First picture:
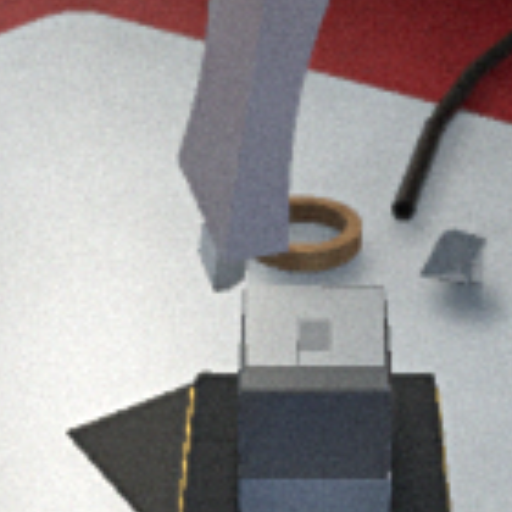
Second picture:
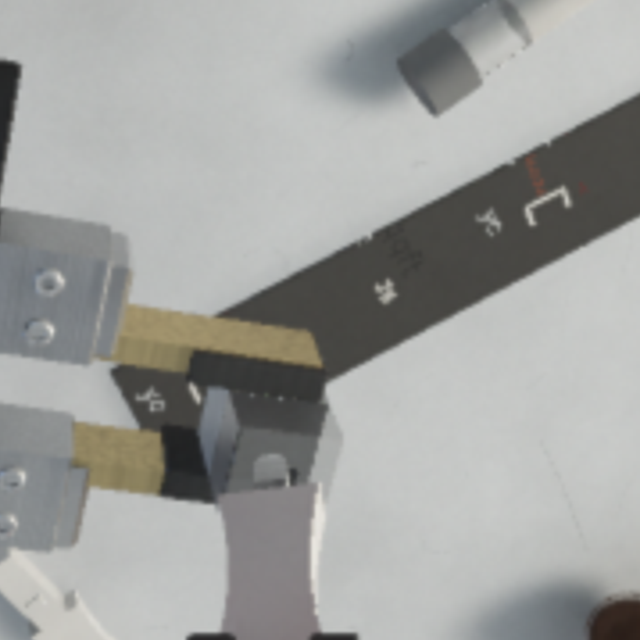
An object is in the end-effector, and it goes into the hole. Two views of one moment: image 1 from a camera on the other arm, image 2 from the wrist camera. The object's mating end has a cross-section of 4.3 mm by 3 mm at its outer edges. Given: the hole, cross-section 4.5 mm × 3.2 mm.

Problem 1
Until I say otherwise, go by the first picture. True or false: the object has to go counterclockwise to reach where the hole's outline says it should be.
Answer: False.
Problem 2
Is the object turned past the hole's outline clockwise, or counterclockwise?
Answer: counterclockwise
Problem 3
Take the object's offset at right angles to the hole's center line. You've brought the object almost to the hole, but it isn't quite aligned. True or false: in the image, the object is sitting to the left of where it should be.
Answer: True
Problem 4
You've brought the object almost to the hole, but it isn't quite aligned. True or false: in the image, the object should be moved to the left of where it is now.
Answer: False
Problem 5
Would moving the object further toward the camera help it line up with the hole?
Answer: No
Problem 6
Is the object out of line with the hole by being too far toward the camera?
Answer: Yes
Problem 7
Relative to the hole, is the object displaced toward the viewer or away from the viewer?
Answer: Toward the viewer
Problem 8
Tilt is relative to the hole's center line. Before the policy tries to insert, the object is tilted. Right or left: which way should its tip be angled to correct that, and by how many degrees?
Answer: Right, 8 degrees
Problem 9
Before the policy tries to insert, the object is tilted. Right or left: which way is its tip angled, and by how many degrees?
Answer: Left, 8 degrees
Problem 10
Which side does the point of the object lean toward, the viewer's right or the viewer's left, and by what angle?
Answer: The viewer's left, 8°
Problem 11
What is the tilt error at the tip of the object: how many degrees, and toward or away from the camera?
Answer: 8° away from the camera
